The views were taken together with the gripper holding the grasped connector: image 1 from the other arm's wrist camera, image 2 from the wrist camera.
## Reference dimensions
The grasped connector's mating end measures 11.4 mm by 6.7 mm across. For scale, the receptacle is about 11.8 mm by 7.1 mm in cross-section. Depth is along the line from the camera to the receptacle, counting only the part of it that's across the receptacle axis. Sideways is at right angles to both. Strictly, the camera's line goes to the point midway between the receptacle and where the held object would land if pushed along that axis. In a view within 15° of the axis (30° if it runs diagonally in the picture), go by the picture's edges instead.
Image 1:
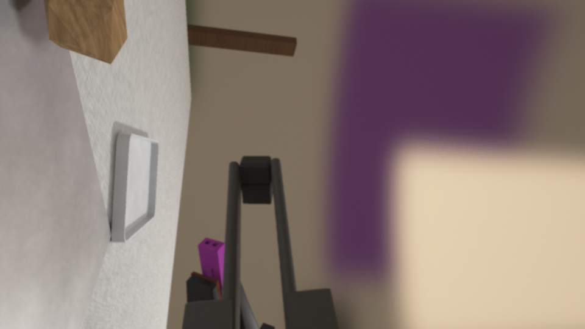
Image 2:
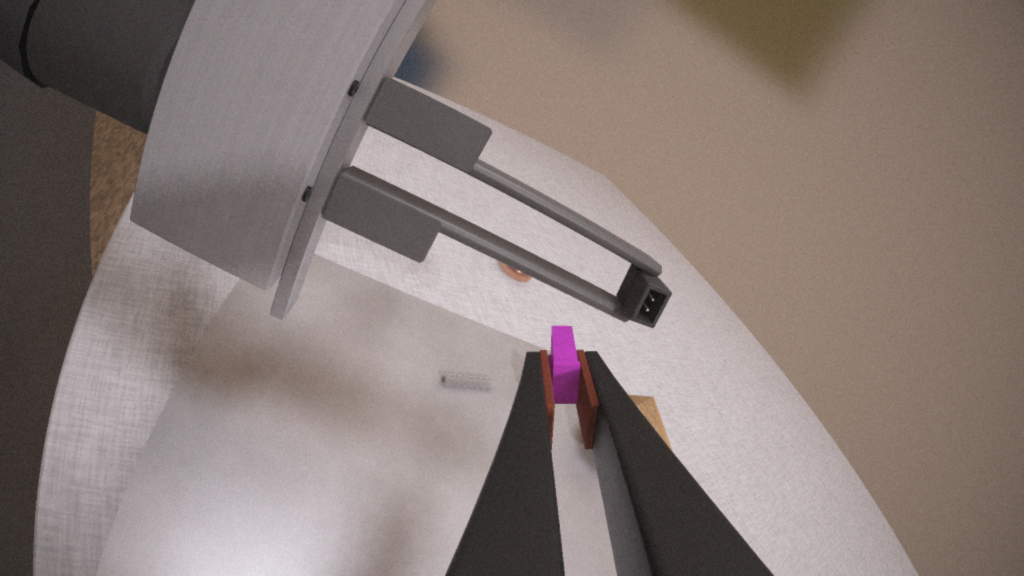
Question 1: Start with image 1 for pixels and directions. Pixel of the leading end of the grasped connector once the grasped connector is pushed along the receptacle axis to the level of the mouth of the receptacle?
[209, 231]
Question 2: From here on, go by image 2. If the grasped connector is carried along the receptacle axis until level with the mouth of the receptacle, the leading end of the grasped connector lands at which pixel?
[558, 330]
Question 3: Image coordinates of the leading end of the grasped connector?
[561, 340]
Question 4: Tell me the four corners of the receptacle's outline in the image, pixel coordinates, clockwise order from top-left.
[650, 288], [667, 295], [652, 324], [635, 317]
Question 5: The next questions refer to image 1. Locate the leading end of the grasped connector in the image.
[211, 243]
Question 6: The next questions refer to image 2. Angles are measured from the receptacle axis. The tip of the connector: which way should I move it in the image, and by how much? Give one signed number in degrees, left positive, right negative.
2°
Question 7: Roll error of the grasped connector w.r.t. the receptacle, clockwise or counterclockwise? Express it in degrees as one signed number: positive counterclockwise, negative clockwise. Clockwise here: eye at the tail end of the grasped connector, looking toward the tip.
21
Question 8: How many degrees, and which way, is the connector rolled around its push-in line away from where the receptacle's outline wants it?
21° counterclockwise.
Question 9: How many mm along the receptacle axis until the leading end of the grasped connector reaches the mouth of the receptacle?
8 mm
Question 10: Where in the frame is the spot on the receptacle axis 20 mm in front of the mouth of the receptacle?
[669, 332]
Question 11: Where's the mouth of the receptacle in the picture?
[651, 306]
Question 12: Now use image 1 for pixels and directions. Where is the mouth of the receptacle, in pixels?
[258, 198]
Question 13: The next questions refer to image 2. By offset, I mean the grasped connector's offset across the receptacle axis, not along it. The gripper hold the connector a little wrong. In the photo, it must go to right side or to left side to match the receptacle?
Right side
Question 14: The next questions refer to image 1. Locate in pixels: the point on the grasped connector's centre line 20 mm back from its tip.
[215, 274]
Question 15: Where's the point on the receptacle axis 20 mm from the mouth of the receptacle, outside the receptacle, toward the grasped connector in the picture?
[260, 228]
